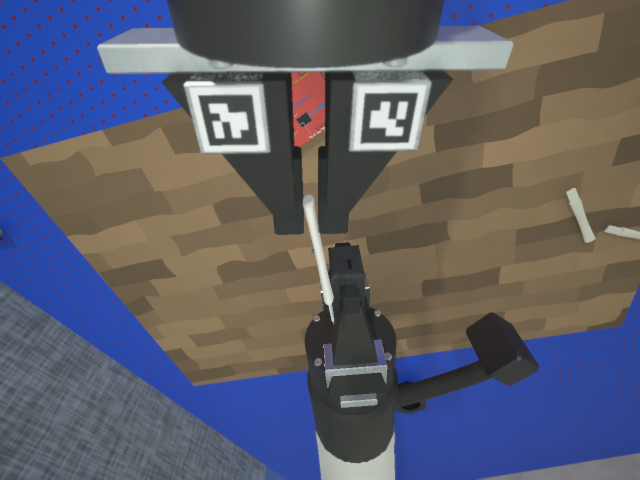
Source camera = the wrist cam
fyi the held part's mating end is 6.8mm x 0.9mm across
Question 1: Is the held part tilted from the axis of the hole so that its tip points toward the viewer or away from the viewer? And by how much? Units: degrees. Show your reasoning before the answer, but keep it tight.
Tip at (332, 316)
50 mm back along its center line: (314, 228)
If it were straight, that would be at (324, 231)
The difference has a component of 3.8 px away from the viewer
At about 1.79 px/mm, that's 3.8 / 1.79 = 2.1 mm
Its tail end leans asin(2.1 / 50) = 2° that way, so its tip points toward the viewer
So: Toward, 2 deg
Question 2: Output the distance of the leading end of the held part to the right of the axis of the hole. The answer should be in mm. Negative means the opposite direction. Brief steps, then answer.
Tip at (332, 316), hole at (349, 263)
Gap along the axis ≈ 0.3 mm
Pushed straight in, it lands at (332, 317)
Its miss has a component of 19.6 px to the left
Scale that way ≈ 2.06 px/mm
Offset = 19.6 / 2.06 = 9.5 mm
So: -9.5
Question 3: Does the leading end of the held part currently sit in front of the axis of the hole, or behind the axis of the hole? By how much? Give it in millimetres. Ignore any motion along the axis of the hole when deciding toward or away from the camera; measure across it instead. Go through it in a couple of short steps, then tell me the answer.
Tip at (332, 316), hole at (349, 263)
Gap along the axis ≈ 0.3 mm
Pushed straight in, it lands at (332, 317)
Its miss has a component of 52.4 px toward the viewer
Scale that way ≈ 1.58 px/mm
Offset = 52.4 / 1.58 = 33.2 mm
So: In front, 33.2 mm
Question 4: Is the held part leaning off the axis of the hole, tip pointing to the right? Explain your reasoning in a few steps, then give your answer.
Tip at (332, 316)
50 mm back along its center line: (314, 228)
If it were straight, that would be at (324, 231)
The difference has a component of 10.5 px to the left
At about 2.81 px/mm, that's 10.5 / 2.81 = 3.7 mm
Its tail end leans asin(3.7 / 50) = 4° that way, so its tip points to the right
So: Yes
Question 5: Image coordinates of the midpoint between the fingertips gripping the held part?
(311, 226)
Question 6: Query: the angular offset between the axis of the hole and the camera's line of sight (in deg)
45 deg
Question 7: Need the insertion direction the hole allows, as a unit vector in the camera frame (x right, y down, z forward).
[0.09, 0.76, 0.65]
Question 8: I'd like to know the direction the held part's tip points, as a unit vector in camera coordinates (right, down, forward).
[0.16, 0.78, 0.61]
